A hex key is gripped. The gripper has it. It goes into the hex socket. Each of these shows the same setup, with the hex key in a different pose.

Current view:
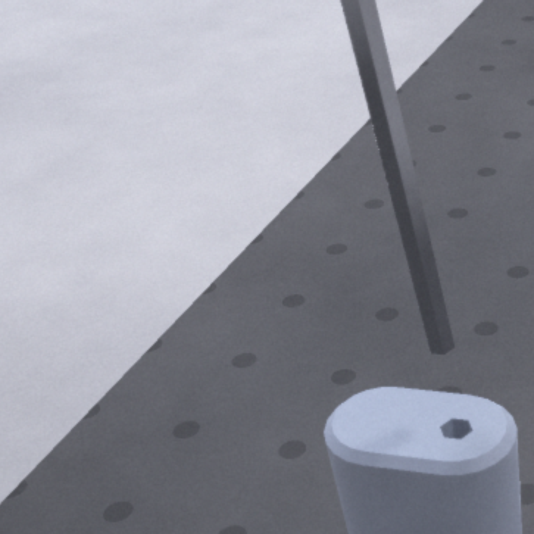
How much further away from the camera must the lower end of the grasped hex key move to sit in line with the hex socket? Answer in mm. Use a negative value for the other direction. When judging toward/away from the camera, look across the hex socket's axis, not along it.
-3

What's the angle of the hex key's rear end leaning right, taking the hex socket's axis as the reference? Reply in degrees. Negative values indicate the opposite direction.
-5.5

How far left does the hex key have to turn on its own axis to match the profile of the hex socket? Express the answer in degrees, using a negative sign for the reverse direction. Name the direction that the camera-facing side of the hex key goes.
-4.1

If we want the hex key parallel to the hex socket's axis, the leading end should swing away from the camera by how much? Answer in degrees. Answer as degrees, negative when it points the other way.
-2.7

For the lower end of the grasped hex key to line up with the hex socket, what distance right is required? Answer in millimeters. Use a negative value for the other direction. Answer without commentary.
1
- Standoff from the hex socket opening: 10 mm

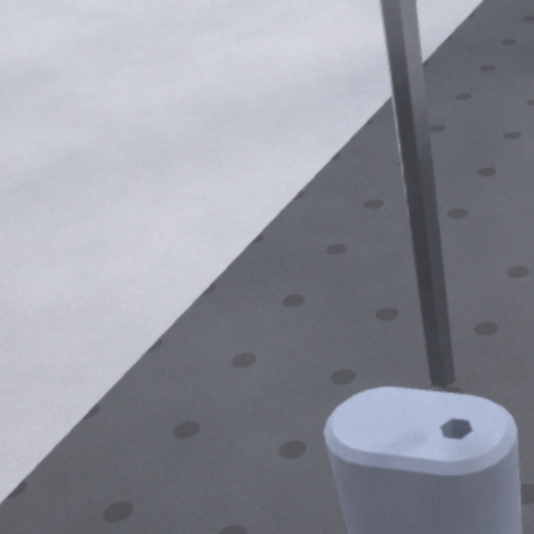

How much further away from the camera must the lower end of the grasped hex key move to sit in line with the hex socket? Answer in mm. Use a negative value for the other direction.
-1

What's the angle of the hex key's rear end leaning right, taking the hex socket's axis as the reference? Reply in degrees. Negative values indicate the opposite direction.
0.2

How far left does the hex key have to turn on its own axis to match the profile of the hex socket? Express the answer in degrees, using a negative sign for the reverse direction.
-4.0

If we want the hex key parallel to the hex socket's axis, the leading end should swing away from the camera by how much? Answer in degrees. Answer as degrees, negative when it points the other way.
-4.1

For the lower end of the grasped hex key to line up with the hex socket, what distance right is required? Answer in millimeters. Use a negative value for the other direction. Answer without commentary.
1
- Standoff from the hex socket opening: 7 mm

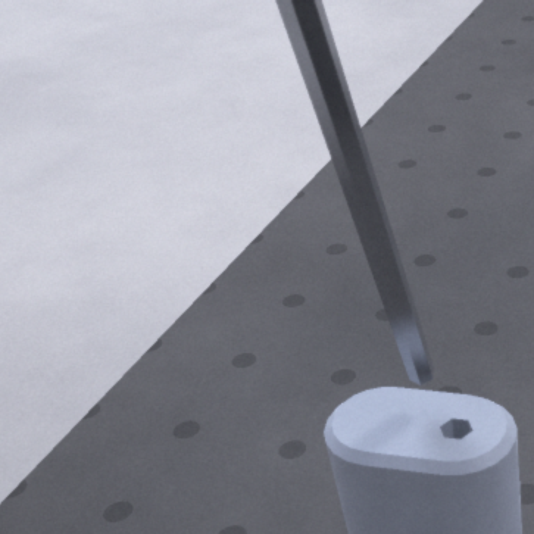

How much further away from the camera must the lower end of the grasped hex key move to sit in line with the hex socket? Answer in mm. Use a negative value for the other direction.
-5

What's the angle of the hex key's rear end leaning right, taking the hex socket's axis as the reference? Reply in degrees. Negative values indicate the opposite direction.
-5.7

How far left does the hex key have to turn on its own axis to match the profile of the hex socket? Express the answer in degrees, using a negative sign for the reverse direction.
-20.4

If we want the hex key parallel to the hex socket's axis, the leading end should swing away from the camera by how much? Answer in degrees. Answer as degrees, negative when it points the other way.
-18.3

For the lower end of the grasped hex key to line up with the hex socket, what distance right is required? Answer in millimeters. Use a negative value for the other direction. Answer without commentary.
3
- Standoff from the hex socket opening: 6 mm

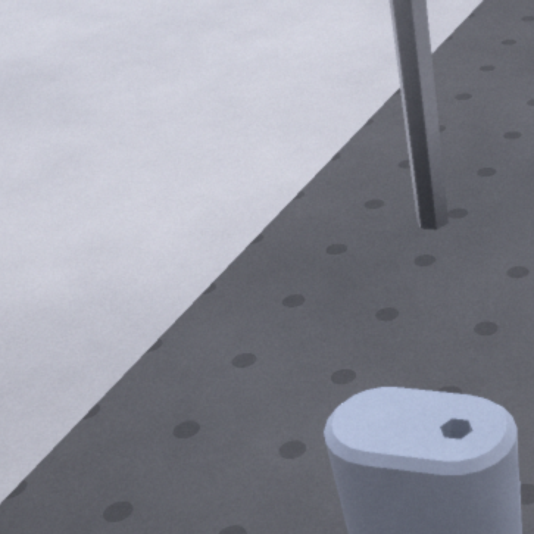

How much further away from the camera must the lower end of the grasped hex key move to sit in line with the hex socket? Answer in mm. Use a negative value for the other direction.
0

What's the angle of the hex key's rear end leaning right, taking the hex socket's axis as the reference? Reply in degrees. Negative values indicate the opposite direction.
0.0

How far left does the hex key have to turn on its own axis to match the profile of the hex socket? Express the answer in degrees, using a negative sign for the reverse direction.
0.0

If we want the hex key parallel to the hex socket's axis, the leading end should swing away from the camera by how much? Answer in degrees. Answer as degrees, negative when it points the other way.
0.0

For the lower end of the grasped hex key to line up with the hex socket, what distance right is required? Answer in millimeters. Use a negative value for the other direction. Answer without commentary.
0
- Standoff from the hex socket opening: 28 mm

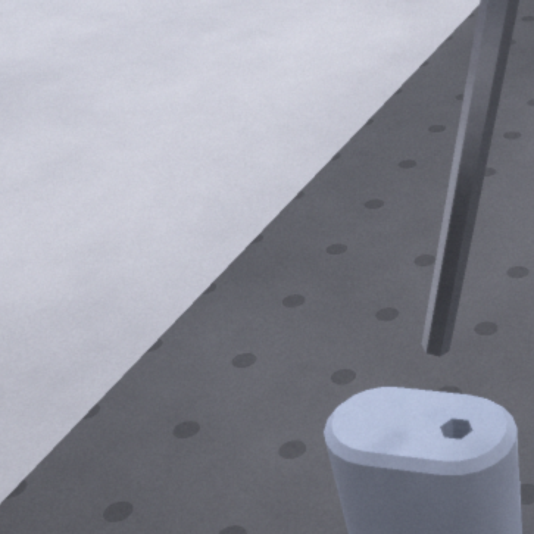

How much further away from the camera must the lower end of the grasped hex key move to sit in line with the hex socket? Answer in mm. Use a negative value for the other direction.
-3

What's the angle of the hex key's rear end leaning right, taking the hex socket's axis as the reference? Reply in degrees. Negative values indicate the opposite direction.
14.1

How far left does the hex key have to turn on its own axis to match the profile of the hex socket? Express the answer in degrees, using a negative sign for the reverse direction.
4.9

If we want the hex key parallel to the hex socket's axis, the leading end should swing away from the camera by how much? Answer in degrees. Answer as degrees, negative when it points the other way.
-3.5

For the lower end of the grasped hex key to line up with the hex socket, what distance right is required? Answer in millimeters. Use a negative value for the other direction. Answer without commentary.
1
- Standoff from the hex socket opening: 11 mm

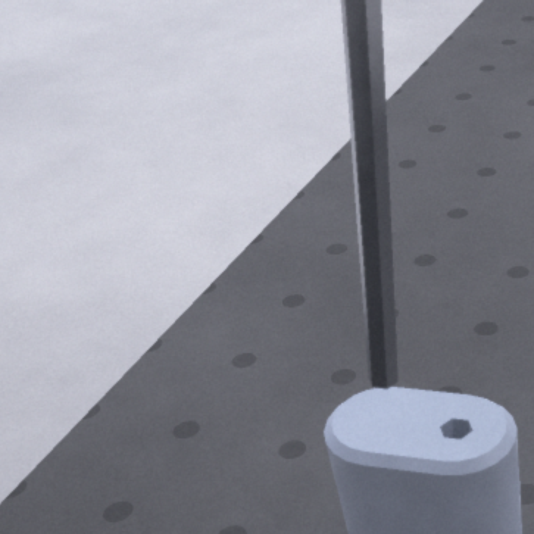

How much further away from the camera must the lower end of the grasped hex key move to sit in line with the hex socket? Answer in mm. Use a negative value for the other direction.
5

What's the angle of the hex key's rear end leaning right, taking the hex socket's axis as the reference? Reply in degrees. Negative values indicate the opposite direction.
5.4

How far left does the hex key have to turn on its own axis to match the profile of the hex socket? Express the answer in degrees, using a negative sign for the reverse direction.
2.5

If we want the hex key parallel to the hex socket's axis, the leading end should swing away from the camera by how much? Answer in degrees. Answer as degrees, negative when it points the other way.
-2.7

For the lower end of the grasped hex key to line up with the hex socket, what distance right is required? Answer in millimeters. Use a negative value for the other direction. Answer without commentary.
8
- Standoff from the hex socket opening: 13 mm

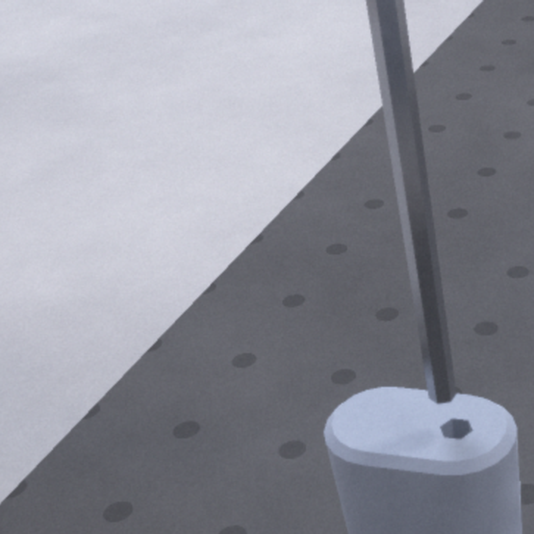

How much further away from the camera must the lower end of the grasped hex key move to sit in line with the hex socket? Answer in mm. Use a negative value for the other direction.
0

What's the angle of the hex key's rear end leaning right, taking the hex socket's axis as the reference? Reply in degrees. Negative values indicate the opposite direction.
-1.1

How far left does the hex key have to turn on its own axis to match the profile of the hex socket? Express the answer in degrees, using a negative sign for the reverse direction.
23.1

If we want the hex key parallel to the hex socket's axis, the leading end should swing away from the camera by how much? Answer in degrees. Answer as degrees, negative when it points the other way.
3.6

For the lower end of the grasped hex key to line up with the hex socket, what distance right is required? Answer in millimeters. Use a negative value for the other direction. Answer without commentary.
1
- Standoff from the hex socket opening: 5 mm

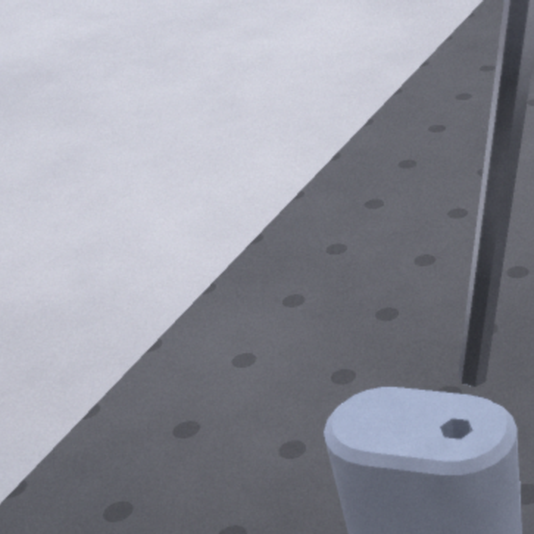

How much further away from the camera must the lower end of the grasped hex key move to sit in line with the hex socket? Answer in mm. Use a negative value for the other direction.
1

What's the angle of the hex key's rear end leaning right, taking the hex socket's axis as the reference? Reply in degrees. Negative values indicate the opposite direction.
10.8

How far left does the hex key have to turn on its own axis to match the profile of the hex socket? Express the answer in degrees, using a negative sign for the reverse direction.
-1.9

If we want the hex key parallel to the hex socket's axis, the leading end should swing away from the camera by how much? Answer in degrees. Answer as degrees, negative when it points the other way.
1.3

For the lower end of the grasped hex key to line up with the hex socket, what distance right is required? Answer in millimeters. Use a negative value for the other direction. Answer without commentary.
-2
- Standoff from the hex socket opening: 8 mm
